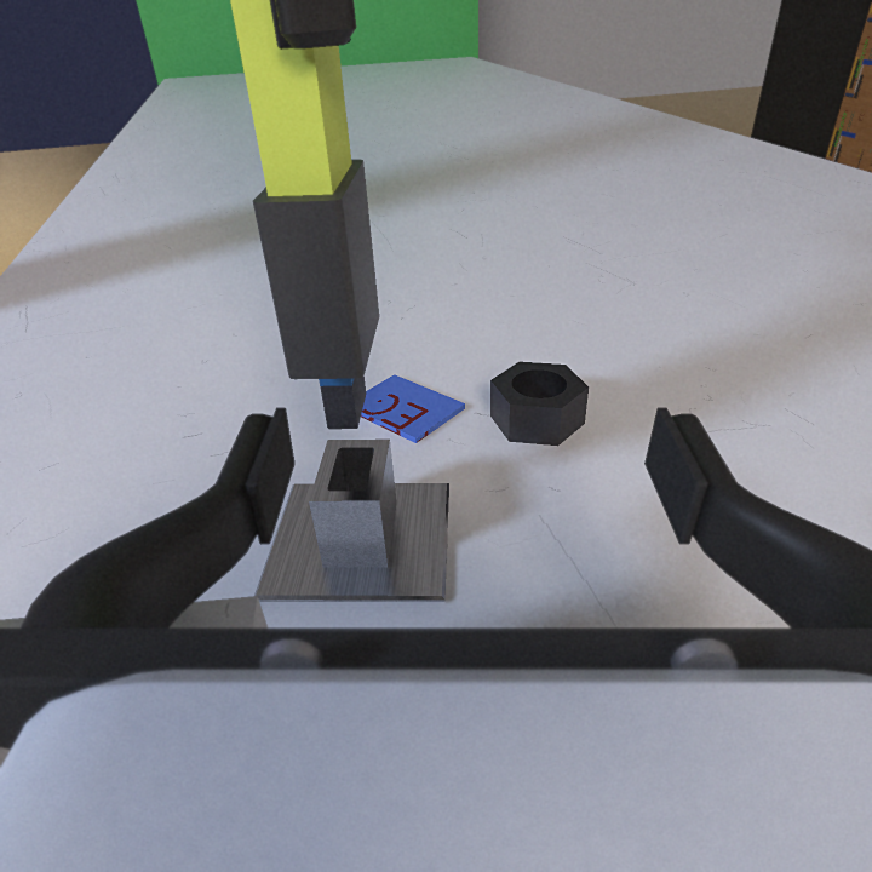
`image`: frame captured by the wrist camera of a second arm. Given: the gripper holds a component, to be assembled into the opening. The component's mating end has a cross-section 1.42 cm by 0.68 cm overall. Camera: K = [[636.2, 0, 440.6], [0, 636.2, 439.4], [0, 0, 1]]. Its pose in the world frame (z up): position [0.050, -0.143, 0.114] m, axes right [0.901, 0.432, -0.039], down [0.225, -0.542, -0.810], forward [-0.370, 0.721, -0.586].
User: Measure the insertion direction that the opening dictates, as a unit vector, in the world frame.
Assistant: [0.00, 0.00, -1.00]

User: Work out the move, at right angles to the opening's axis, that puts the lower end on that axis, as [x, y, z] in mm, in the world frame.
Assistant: [3.0, -5.7, 0.0]

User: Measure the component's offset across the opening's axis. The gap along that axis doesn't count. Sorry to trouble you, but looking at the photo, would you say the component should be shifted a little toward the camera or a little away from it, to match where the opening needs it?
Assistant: toward

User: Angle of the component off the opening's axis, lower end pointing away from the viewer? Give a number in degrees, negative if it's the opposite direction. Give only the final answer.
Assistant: 0.0

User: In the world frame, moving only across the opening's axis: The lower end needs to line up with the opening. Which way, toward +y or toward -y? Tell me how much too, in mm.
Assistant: -y, 5.7 mm

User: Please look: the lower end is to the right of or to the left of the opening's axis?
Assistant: right

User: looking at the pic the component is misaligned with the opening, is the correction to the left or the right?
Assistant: to the left

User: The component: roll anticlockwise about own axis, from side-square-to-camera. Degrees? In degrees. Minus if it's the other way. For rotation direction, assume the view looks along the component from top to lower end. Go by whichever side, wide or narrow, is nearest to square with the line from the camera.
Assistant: -13.4

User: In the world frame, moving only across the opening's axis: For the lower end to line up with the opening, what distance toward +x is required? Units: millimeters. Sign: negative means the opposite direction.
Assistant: 3.0

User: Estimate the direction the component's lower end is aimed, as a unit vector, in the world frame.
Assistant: [0.00, 0.00, -1.00]
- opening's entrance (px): (351, 468)
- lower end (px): (347, 412)
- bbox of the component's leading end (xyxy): [328, 396, 365, 429]
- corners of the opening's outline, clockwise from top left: (338, 447), (374, 447), (366, 490), (326, 491)
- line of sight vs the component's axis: 57.4 degrees
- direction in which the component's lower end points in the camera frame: [0.04, 0.81, 0.59]
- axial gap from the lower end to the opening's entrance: 11.3 mm
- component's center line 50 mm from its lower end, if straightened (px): (314, 184)
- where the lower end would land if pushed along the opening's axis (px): (353, 451)
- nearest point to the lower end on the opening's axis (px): (345, 428)
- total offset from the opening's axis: 6.5 mm
